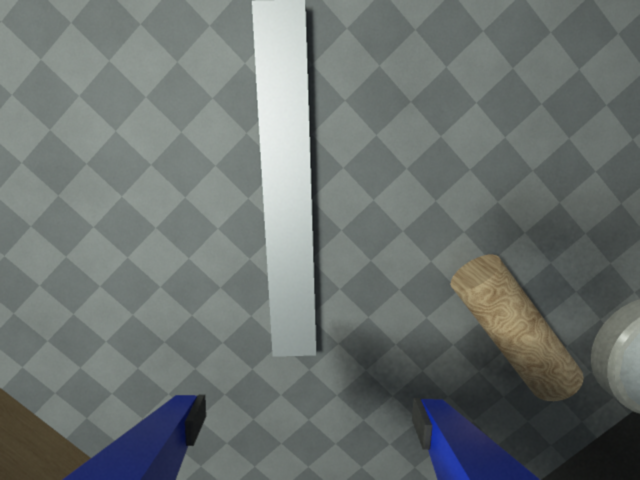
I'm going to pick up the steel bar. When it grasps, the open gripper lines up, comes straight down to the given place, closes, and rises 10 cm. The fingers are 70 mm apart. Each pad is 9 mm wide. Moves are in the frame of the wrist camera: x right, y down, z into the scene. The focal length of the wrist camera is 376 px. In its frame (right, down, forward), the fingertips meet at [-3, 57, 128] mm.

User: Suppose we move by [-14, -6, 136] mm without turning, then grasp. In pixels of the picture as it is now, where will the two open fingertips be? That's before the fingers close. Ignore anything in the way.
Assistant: [245, 311] and [345, 313]

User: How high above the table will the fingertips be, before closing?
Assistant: 19 mm

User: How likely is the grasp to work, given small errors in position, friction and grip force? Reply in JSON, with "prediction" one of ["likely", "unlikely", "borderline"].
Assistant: {"prediction": "unlikely"}
